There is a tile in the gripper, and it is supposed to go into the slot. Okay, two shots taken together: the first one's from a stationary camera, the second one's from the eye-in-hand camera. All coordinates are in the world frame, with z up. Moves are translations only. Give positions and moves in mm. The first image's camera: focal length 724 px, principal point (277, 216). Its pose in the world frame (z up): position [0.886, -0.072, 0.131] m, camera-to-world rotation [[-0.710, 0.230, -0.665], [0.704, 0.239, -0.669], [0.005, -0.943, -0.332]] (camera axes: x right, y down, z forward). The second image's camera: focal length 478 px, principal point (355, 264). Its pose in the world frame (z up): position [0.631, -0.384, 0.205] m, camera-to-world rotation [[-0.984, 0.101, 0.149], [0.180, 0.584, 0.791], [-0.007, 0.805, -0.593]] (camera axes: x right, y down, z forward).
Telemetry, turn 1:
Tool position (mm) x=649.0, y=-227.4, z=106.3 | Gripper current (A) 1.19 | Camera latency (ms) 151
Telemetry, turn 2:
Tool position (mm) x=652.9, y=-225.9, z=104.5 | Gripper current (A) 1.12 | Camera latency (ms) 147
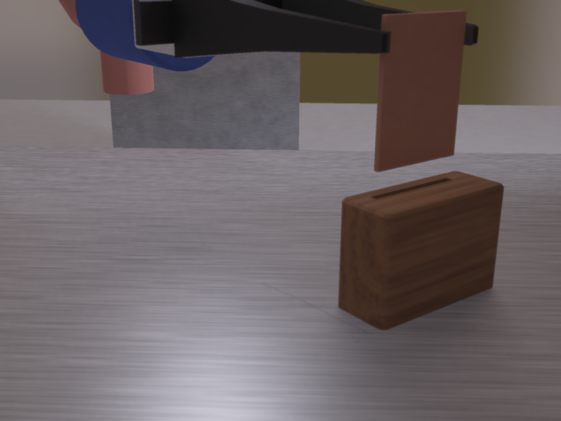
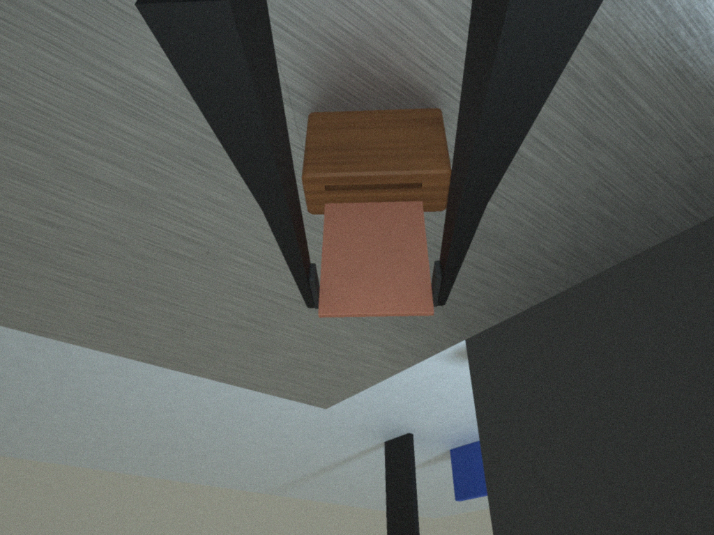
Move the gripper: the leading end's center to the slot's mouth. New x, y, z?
x=652.9, y=-226.2, z=94.1
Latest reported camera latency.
147 ms
